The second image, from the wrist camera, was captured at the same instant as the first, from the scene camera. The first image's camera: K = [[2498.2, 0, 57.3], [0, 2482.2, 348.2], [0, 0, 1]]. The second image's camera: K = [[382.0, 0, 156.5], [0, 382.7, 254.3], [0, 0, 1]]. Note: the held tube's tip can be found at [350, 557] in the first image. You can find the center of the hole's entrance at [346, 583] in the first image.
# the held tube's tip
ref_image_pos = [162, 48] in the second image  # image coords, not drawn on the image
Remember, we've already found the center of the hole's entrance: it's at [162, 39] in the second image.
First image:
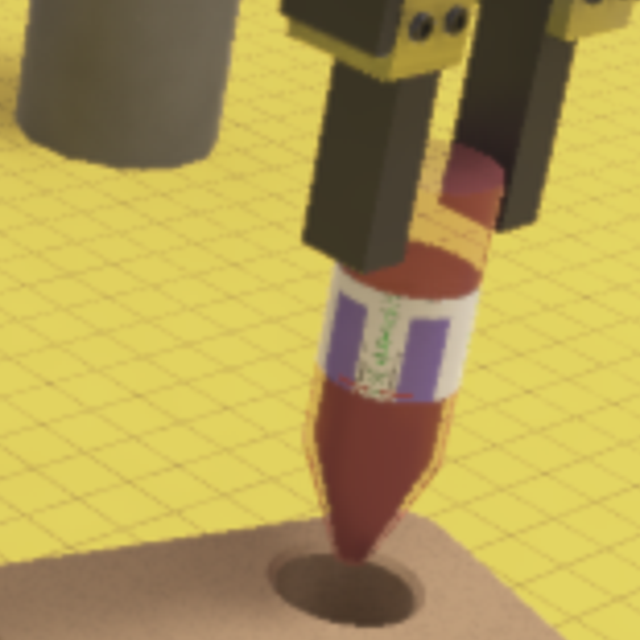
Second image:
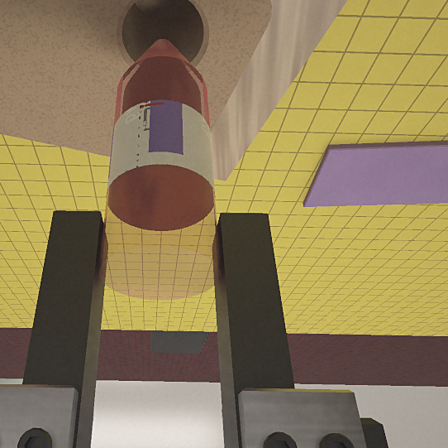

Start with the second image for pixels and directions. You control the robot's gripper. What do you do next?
It's lined up and straight, so slide it straight in.
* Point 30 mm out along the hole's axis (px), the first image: [375, 437]
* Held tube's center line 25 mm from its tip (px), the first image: [374, 435]
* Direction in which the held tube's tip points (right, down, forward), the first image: [-0.12, 0.89, 0.45]
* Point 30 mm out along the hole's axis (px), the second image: [162, 104]
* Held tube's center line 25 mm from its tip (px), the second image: [161, 105]
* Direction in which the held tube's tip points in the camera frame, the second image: [0.02, -0.87, 0.49]
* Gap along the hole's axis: 5 mm
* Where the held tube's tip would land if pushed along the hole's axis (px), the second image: [162, 38]
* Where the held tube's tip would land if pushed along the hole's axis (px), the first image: [345, 582]
